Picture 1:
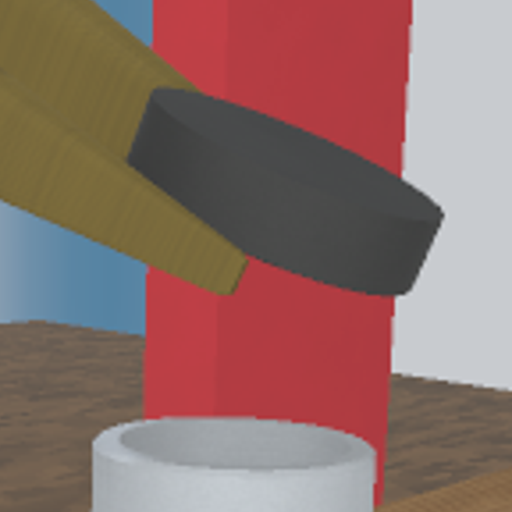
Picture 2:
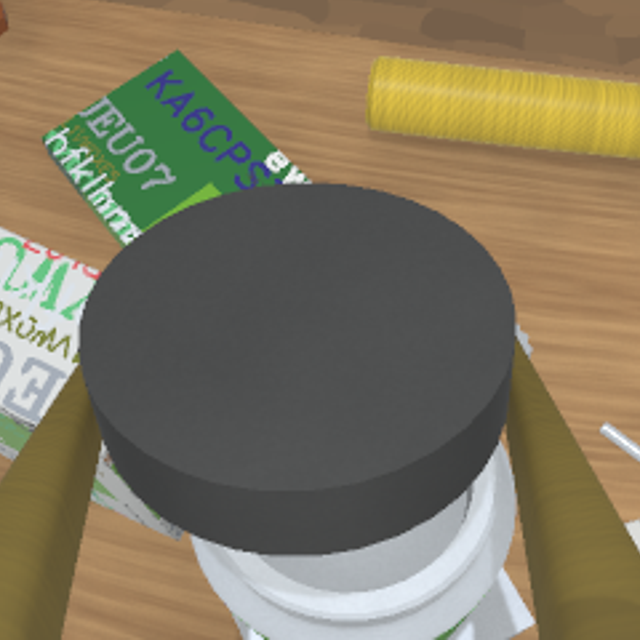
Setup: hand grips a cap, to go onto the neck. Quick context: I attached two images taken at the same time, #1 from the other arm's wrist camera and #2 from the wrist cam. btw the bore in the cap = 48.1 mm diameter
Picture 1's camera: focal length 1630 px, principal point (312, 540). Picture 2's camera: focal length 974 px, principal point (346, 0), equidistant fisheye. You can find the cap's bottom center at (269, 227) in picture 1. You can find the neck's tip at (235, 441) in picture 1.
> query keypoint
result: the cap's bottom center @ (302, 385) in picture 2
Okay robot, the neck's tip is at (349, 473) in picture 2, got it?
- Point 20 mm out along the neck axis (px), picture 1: (239, 322)
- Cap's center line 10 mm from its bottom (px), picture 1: (292, 170)
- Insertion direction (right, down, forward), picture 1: [-0.05, 0.97, 0.25]
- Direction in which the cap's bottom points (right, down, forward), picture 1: [-0.38, 0.85, 0.36]
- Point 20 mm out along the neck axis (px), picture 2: (346, 437)
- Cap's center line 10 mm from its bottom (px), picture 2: (296, 331)
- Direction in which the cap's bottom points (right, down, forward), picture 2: [0.03, 0.90, 0.44]
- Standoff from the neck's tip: 35.4 mm
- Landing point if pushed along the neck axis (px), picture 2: (316, 459)
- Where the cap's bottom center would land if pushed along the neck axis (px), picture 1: (260, 438)
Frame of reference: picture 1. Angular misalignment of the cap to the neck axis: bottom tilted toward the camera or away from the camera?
Away
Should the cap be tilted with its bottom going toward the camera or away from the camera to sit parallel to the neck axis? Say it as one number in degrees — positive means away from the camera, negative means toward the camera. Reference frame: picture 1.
-9.0
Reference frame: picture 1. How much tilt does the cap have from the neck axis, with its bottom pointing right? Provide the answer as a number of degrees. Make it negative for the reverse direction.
-19.5
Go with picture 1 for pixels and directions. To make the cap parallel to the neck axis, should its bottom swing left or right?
Right
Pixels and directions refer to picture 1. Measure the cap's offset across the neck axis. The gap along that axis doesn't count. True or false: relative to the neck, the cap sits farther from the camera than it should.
True
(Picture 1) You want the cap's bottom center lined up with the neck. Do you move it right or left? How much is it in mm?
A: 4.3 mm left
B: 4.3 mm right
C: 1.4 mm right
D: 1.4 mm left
A
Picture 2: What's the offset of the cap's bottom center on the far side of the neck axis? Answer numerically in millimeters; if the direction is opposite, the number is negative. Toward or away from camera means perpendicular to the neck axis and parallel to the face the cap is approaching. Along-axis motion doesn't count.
3.0
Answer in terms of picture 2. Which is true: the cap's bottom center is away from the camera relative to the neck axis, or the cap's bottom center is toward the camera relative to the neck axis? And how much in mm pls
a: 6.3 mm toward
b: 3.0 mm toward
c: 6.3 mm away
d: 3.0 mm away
d
